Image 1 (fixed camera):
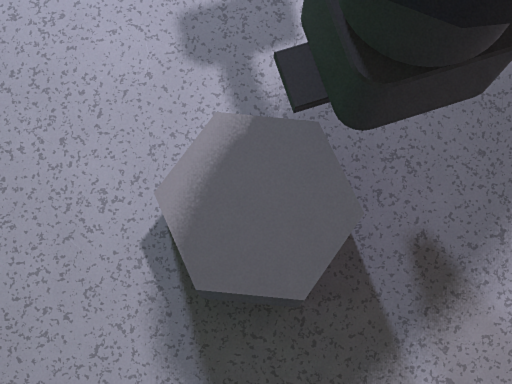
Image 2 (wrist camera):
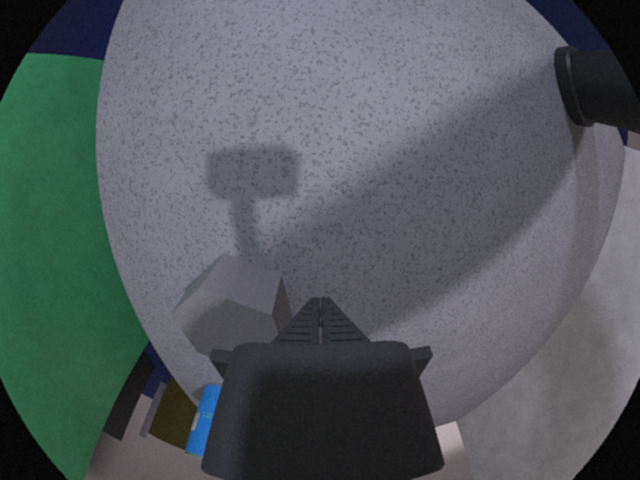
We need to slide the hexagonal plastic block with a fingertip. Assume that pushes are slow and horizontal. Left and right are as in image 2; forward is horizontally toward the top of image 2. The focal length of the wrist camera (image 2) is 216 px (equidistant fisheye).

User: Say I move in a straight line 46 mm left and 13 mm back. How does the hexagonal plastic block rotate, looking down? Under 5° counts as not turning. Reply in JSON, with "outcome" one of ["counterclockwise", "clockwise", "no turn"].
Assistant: {"outcome": "counterclockwise"}

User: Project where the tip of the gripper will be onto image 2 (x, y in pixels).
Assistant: (246, 313)

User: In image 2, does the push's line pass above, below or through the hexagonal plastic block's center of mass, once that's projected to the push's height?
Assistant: Above it

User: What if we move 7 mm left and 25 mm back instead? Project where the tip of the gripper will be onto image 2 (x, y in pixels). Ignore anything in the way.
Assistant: (309, 328)

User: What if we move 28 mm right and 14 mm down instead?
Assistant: (363, 284)

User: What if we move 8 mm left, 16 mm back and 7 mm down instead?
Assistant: (308, 311)

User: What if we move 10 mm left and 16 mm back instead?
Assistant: (304, 319)
